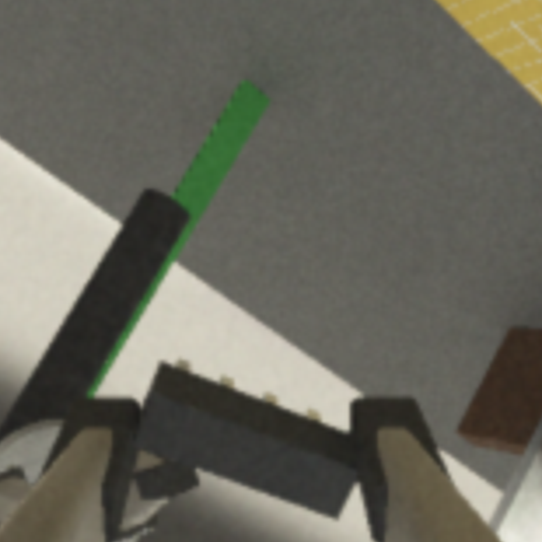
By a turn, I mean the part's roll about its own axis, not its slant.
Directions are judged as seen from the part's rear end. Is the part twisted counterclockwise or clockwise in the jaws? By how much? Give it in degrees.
Clockwise, 23°

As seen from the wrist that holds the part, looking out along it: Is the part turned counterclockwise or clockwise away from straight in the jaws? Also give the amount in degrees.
Clockwise, 23°

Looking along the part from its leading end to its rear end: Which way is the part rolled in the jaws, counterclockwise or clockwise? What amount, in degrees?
Counterclockwise, 23°

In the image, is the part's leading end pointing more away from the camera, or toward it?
Away

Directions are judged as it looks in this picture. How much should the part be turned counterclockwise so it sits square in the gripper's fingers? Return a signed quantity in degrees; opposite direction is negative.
23
